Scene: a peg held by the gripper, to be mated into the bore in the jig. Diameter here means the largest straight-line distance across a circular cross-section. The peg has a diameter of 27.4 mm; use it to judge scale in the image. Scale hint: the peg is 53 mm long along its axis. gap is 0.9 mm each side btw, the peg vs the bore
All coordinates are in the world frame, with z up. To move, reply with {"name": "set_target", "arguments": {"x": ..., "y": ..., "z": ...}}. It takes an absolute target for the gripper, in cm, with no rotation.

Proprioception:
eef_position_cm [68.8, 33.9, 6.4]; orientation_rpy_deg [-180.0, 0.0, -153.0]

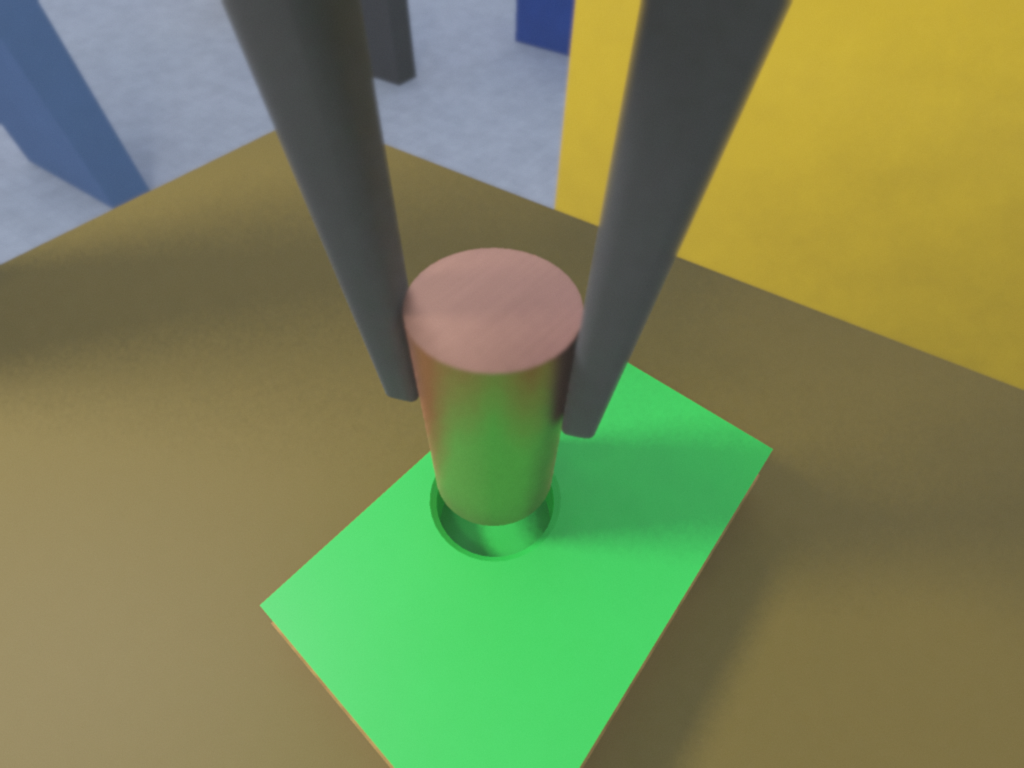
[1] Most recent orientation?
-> [-180.0, 0.0, -153.0]
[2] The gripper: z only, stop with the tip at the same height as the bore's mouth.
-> {"name": "set_target", "arguments": {"x": 68.8, "y": 33.9, "z": 5.5}}
